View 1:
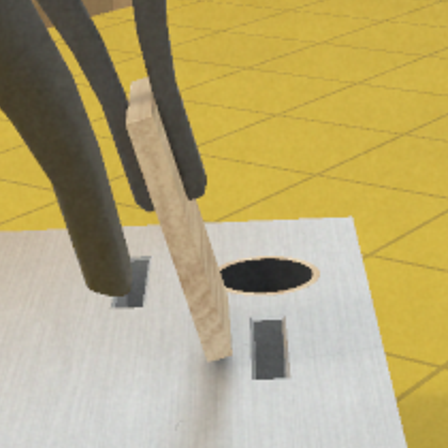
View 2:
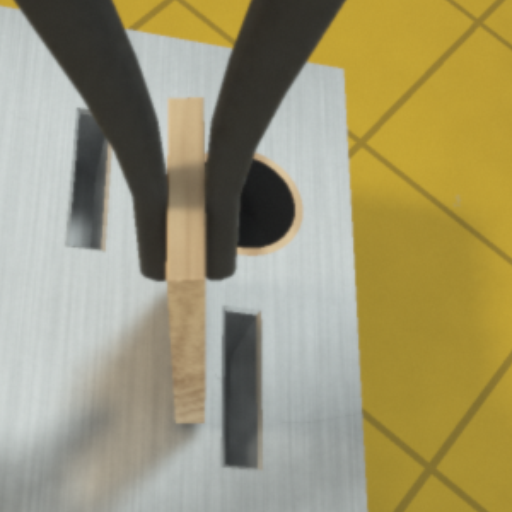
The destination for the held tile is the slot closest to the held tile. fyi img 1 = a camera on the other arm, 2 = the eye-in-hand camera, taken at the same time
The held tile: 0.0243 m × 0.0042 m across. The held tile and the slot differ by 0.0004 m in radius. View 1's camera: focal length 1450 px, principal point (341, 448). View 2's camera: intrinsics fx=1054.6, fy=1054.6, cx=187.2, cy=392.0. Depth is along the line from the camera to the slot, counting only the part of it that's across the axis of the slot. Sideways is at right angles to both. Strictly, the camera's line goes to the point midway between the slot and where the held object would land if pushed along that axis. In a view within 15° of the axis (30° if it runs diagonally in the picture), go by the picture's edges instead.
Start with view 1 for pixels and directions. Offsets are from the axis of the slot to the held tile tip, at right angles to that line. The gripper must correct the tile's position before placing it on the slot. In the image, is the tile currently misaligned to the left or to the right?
To the left

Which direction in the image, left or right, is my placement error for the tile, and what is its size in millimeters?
Left, 8.2 mm
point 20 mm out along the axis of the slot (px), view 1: (263, 230)
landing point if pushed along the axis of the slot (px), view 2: (187, 351)
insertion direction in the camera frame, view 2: [-0.22, 0.41, 0.88]
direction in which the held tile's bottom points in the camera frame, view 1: [0.25, 0.84, 0.48]
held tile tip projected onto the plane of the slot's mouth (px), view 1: (219, 337)
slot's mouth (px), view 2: (242, 385)
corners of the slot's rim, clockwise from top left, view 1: (253, 317), (281, 316), (287, 376), (255, 378)

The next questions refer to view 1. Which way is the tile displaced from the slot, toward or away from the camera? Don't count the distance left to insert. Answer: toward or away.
away

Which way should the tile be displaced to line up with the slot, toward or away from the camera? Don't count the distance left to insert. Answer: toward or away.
toward
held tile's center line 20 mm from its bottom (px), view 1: (181, 219)

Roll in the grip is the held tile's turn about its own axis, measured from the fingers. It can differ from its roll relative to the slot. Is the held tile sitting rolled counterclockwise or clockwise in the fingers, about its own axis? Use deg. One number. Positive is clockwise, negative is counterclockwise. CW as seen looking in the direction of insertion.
0
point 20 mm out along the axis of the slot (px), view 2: (283, 321)
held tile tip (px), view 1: (218, 329)
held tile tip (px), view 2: (190, 346)
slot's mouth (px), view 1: (269, 345)
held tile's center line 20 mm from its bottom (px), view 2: (188, 277)

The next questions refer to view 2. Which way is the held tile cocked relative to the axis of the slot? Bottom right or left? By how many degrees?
12 degrees right

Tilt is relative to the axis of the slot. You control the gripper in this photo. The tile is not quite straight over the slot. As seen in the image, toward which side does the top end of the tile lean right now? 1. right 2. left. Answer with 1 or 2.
2
